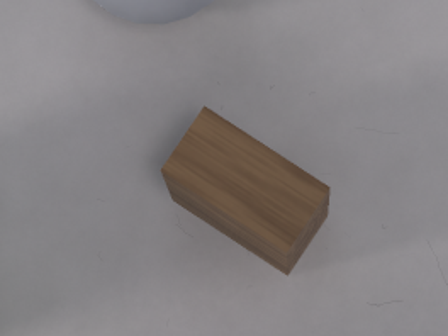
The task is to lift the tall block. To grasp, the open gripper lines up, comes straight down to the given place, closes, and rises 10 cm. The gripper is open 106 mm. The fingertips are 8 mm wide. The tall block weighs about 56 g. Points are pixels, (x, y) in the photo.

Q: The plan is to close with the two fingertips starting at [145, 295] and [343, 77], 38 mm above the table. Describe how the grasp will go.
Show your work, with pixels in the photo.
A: Way in: clear.
The fingers overlap it by 27 mm from their tips.
Width at the pads: 28 mm
Once gripped, the pads press on it about 5° from head-on.
Weight: about 56 g
Center of mass: [247, 194], 2 mm horizontally from the middle of where it's gripped
The pads can hold that.
Answer: It's held firmly, and lifts cleanly.
